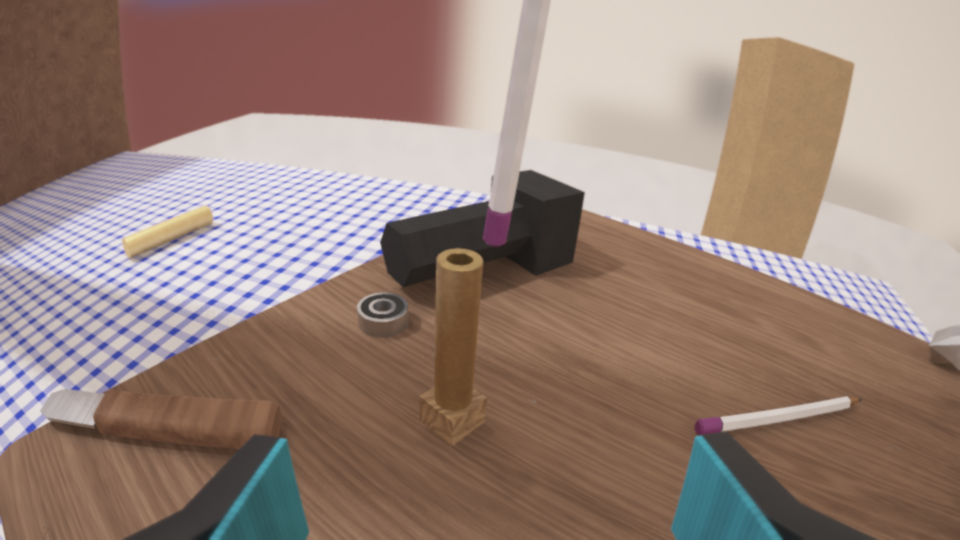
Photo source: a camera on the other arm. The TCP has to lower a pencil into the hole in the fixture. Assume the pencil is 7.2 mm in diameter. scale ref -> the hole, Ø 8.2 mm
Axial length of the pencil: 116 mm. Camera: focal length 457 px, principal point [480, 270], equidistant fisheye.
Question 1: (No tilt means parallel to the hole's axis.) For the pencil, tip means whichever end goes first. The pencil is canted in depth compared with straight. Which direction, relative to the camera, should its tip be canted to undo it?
Toward the camera
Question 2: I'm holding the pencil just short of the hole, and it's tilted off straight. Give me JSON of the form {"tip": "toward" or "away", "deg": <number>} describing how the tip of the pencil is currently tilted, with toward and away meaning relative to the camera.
{"tip": "away", "deg": 2}
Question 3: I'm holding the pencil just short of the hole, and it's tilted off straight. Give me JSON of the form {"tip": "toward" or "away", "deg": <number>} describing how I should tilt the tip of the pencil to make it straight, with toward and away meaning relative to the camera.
{"tip": "toward", "deg": 2}
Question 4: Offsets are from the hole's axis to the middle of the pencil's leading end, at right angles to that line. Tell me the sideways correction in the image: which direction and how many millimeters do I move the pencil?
Left, 10 mm
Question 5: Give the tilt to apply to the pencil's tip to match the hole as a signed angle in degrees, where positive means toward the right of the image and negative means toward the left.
+4°
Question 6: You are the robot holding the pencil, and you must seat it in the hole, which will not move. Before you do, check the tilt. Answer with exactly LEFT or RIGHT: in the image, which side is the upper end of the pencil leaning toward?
RIGHT
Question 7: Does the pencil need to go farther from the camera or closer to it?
Closer to the camera, by 3 mm.
